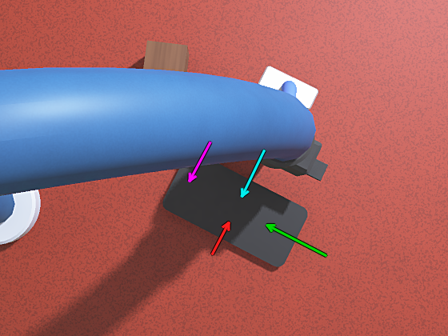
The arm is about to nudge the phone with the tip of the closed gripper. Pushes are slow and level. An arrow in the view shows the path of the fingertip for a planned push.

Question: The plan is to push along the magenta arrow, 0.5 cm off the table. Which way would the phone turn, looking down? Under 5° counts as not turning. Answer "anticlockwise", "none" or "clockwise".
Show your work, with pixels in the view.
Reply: The push goes from (210, 142) to (189, 180).
In the view, it goes mostly down.
The center of mass is at (234, 208).
The push's line passes left of the center of mass.
Pushing down, left of the center of mass, turns it counterclockwise.
Answer: anticlockwise
